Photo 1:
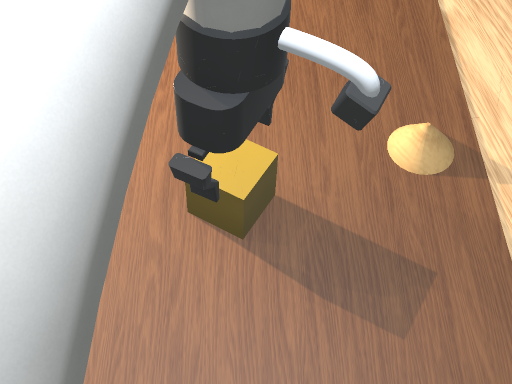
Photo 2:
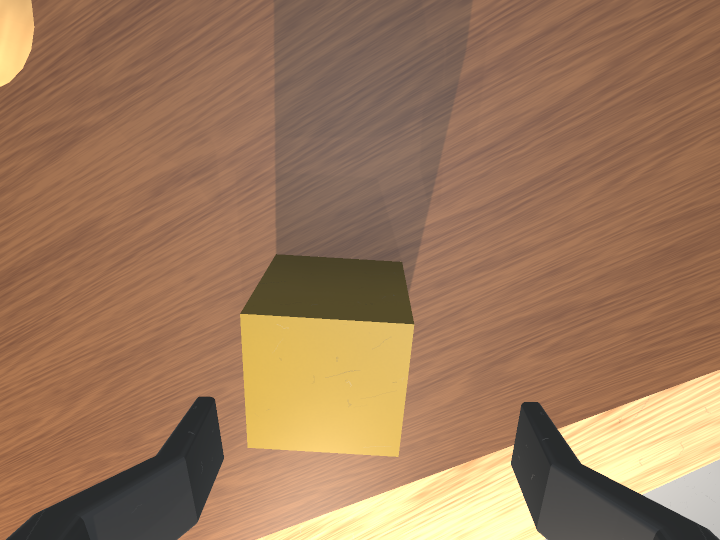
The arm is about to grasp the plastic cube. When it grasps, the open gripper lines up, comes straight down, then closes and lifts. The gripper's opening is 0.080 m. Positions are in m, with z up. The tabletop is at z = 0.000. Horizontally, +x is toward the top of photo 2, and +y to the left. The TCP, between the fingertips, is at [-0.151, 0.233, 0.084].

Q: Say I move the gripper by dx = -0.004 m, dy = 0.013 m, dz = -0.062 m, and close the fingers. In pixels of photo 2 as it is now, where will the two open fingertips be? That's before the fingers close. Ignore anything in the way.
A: [239, 328] and [434, 331]

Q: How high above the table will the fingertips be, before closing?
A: 0.022 m

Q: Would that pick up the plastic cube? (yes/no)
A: yes
